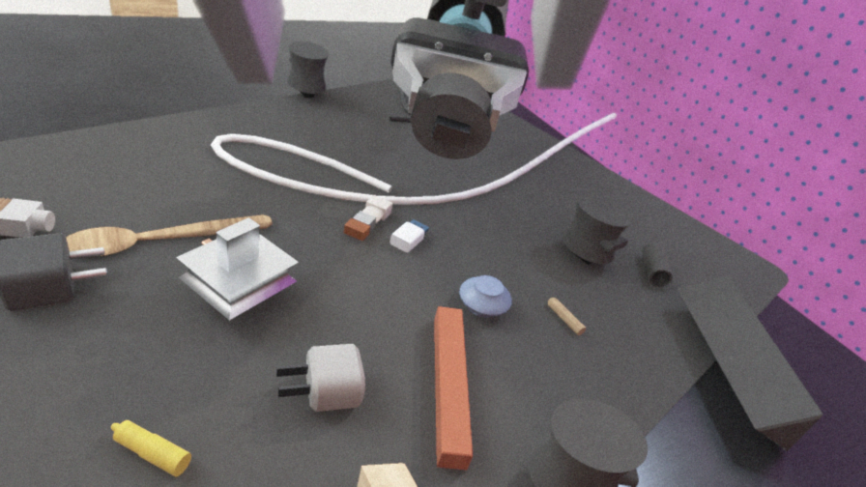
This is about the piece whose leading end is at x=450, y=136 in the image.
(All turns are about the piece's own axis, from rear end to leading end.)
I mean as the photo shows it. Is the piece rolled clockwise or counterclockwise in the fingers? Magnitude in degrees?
Clockwise, 6°
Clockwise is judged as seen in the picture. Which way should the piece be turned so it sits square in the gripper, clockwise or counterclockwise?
Counterclockwise
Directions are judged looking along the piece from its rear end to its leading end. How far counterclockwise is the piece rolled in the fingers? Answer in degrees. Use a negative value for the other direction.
6
